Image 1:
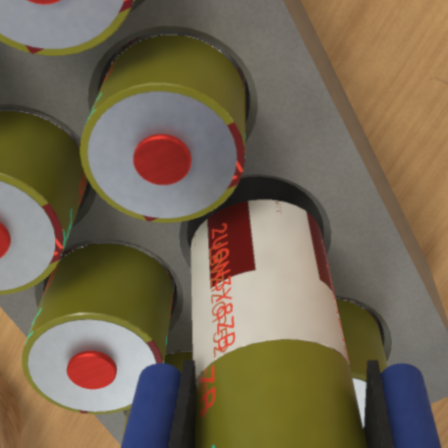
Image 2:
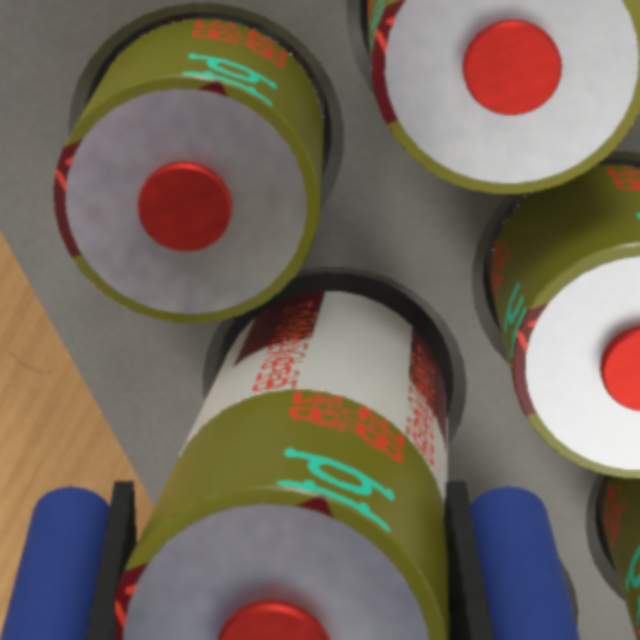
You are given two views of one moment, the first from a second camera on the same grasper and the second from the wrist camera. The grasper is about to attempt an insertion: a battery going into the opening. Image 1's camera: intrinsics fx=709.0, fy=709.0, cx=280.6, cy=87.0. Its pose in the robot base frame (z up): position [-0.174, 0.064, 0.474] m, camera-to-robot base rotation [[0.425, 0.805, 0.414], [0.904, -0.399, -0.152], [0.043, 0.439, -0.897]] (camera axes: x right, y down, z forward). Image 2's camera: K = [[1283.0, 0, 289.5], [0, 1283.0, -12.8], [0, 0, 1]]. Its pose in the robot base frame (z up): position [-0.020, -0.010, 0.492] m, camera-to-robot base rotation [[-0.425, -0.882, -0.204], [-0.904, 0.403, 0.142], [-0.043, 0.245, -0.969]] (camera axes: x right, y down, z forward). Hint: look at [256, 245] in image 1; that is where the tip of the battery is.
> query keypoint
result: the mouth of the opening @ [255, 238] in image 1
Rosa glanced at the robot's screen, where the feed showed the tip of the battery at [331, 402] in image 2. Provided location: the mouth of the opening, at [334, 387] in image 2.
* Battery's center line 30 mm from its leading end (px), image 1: [273, 385]
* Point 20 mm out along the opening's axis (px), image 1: [256, 310]
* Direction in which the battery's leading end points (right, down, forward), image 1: [-0.12, -0.59, 0.80]
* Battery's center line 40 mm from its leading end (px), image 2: [290, 586]
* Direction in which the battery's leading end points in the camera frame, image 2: [0.12, -0.06, 0.99]
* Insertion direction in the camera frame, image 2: [0.04, -0.25, 0.97]
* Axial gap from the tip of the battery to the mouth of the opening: 2 mm
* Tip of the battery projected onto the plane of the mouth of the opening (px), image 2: [332, 390]
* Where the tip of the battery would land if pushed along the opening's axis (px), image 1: [256, 237]

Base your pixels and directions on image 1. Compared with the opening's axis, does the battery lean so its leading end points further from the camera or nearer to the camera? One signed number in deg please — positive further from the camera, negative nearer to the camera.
-11

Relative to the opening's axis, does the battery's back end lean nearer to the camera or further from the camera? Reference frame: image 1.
Further

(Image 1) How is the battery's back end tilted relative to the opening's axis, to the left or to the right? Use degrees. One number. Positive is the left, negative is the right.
-4

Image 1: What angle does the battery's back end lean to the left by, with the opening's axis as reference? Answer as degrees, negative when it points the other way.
-4

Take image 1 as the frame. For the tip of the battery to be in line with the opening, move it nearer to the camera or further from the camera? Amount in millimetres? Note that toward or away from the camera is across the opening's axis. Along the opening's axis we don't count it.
0 mm

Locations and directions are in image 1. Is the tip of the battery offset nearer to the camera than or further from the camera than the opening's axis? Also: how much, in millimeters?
0 mm

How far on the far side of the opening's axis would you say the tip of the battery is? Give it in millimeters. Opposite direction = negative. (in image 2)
0

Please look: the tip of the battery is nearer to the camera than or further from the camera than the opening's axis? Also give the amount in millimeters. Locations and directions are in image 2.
0 mm

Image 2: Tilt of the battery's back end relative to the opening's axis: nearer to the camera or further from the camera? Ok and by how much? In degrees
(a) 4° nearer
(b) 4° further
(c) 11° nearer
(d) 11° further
c
